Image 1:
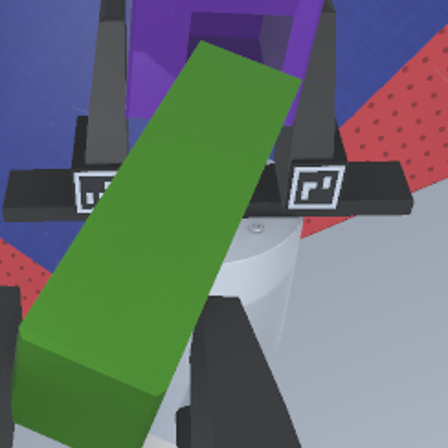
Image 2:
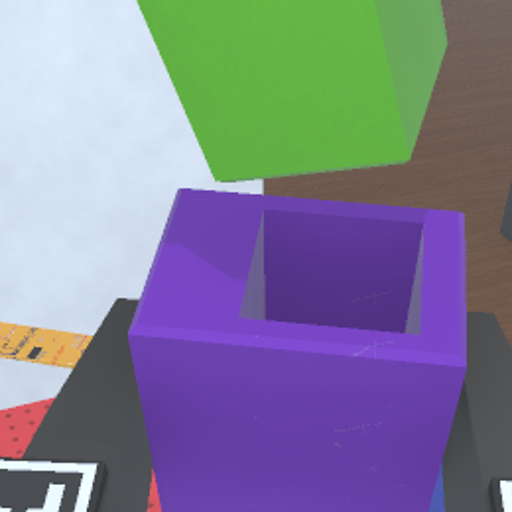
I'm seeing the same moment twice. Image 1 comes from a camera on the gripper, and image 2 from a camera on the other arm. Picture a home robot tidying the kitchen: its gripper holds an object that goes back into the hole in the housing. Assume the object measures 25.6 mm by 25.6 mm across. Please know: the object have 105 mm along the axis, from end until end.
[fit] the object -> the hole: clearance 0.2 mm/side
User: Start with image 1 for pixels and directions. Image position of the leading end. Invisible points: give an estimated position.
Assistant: (234, 106)
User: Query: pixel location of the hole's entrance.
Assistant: (234, 64)
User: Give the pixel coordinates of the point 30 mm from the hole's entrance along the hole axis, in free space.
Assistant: (242, 124)
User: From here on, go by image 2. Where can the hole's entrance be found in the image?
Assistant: (336, 267)
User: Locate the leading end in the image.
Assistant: (335, 119)
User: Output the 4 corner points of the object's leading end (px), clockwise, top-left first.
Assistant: (279, 83), (438, 57), (404, 163), (229, 182)
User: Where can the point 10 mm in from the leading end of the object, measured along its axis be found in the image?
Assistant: (314, 45)
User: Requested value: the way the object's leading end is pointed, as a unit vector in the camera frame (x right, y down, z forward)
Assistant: [0.30, 0.60, 0.74]
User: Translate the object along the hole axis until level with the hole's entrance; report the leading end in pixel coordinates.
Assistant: (326, 262)
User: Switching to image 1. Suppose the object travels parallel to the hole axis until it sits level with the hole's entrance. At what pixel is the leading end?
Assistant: (228, 60)
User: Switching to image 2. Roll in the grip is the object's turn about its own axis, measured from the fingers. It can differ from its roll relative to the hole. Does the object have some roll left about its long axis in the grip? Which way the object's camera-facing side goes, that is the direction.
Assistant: Yes
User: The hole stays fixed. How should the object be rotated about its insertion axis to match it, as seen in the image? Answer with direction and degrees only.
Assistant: counterclockwise 9.5 degrees
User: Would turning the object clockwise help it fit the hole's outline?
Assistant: No.
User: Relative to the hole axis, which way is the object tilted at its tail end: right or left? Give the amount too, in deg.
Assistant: Left, 18.6 deg
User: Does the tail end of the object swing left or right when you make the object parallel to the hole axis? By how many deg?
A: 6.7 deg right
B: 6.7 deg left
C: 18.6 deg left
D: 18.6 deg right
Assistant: D
